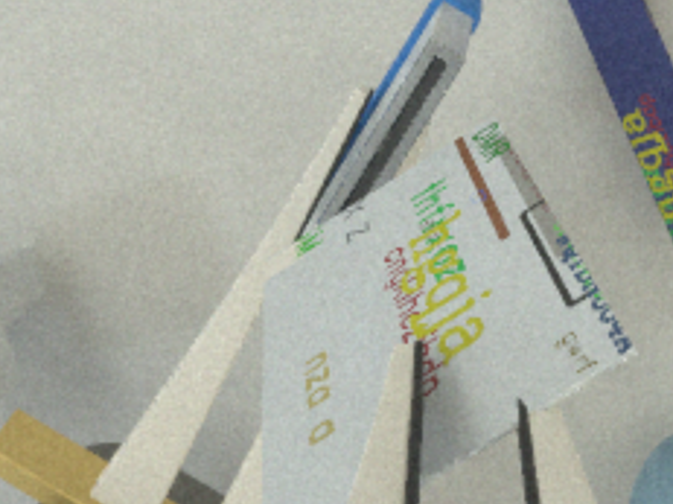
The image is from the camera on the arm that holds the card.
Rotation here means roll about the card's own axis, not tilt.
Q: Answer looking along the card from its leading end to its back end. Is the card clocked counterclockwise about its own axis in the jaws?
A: No
